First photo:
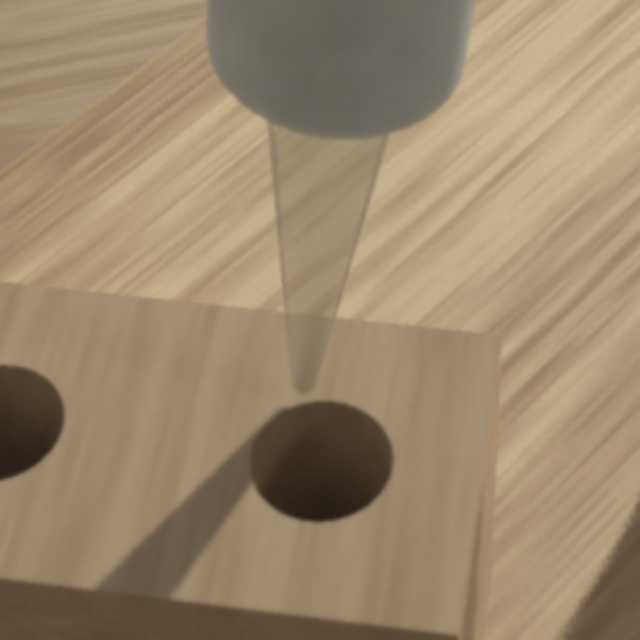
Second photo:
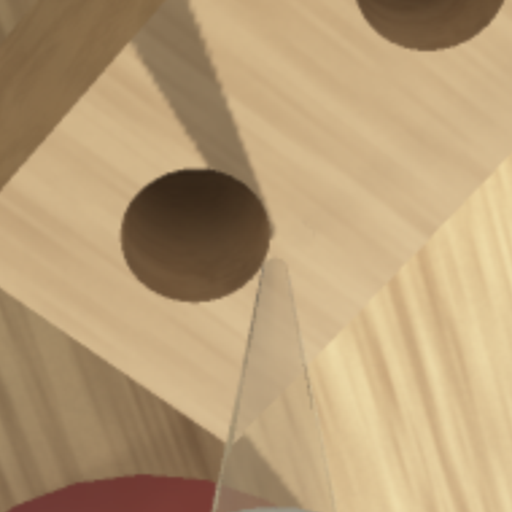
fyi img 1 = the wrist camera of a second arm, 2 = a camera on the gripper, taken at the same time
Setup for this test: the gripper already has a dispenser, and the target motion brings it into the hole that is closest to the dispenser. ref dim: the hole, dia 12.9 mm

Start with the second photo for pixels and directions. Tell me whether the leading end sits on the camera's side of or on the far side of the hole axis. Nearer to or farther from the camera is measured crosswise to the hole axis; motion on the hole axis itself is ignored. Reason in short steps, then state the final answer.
The second photo: leading end at (274,268), hole at (195,236)
The first photo: leading end at (303,383), hole at (321,460)
Let g be the gap along the axis, d the offset away from the second photo's camera, and s the offset to the right in the second photo
s ≈ 6.5 mm
In the second photo it looks 3.1 mm out along the axis: 0.45 g + 0.89 d - 0.04 s = 3.1
In the first photo it looks -0.9 mm across the axis (right is positive): 0.87 d - 0.5 s = -0.9
Solving: g = 2.1 mm, d = 2.7 mm
Final answer: Far side

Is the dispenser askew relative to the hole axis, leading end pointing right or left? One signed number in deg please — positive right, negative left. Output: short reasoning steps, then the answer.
Leading end at (274,268)
30 mm back along its center line: (274,500)
If it were straight, that would be at (300,463)
The difference has a component of 29.0 px left
At about 13.99 px/mm, that's 29.0 / 13.99 = 2.1 mm
Its back end leans asin(2.1 / 30) = 4° that way, so its leading end points right
Final answer: +4

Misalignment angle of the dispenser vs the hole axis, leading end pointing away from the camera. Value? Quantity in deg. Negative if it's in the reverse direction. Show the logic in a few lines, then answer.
Leading end at (274,268)
30 mm back along its center line: (274,500)
If it were straight, that would be at (300,463)
The difference has a component of 36.1 px away from the camera
At about 11.77 px/mm, that's 36.1 / 11.77 = 3.1 mm
Its back end leans asin(3.1 / 30) = 6° that way, so its leading end points towards the camera
Final answer: -6
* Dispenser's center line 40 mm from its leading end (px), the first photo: (335,58)
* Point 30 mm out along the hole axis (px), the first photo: (298,241)
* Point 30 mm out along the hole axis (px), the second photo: (205,424)
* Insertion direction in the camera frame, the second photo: [-0.06, -0.41, 0.91]
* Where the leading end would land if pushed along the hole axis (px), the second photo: (273,257)
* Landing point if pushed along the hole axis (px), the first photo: (304,397)
